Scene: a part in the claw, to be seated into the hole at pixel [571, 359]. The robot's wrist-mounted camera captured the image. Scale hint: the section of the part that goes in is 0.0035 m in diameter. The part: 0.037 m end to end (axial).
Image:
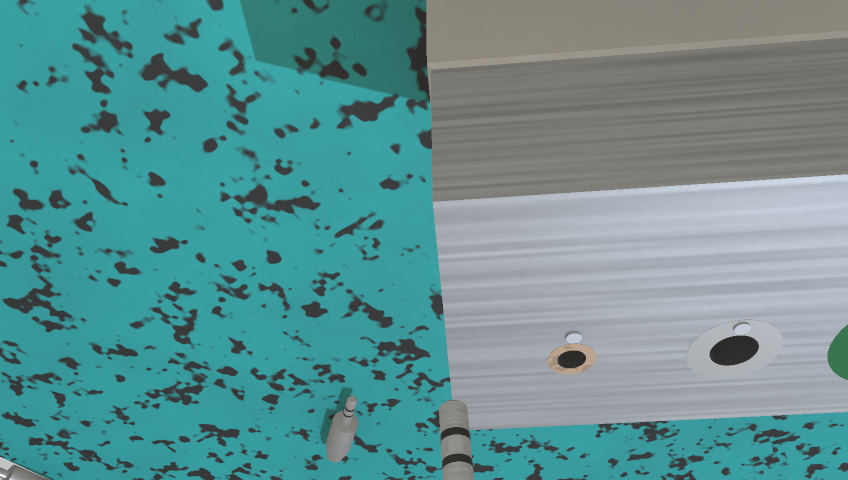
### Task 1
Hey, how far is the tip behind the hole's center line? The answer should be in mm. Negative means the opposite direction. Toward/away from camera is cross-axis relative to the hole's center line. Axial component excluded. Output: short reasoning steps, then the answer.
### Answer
Tip at (452, 405), hole at (571, 359)
Gap along the axis ≈ 7.8 mm
Pushed straight in, it lands at (451, 355)
Its miss has a component of 15.4 px toward the viewer
Scale that way ≈ 4.8 px/mm
Offset = 15.4 / 4.8 = 3.2 mm
Answer: -3.2

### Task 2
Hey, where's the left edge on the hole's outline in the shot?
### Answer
(557, 360)

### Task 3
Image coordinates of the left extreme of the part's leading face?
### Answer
(443, 406)

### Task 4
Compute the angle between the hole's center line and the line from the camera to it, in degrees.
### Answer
52°

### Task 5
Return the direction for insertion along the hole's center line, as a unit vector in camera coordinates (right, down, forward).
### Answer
[0.00, -0.67, 0.74]

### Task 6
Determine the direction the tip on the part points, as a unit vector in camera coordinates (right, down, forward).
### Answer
[-0.03, -0.67, 0.74]
